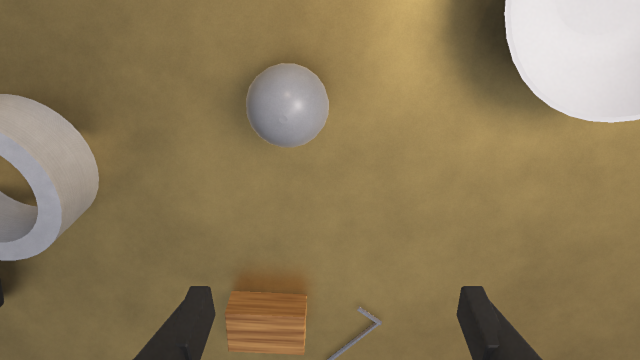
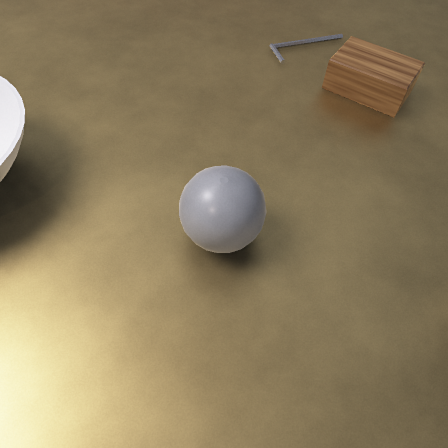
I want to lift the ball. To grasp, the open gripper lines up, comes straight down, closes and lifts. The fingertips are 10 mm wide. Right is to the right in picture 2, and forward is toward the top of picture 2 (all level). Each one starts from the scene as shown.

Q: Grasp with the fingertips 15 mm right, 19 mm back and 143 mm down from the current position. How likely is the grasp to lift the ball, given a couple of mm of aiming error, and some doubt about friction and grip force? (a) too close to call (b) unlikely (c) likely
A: c

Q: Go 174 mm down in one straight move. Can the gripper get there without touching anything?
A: No

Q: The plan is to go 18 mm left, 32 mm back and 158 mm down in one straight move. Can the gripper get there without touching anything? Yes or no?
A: No

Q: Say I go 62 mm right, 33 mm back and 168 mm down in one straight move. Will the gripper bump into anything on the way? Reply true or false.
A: true
